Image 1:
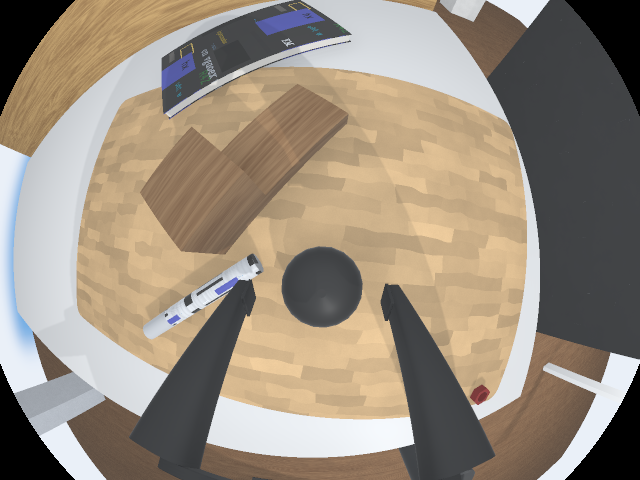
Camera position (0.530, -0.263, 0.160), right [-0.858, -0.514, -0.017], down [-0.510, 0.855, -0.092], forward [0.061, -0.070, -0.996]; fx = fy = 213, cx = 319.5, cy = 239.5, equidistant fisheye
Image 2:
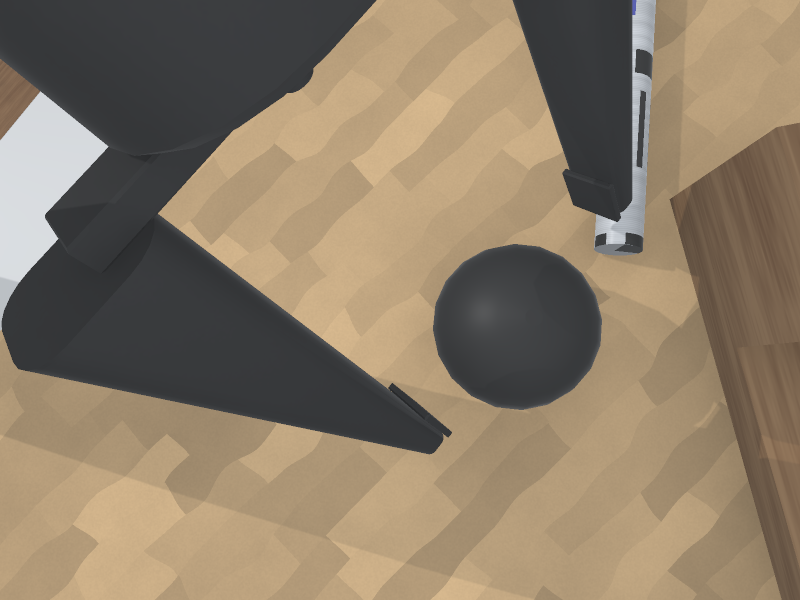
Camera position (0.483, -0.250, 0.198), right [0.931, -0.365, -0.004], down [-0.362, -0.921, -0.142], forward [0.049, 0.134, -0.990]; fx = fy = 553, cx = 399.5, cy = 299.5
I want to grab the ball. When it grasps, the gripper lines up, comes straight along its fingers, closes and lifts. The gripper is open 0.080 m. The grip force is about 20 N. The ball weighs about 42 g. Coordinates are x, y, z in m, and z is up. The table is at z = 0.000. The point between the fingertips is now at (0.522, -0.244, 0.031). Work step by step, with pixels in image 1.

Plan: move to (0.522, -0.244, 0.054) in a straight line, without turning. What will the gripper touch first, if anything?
Path of the gripper's tip: (317, 292) to (316, 299)
Height above the table: 0.031 m to 0.054 m
Nothing is in the way.
Answer: Nothing
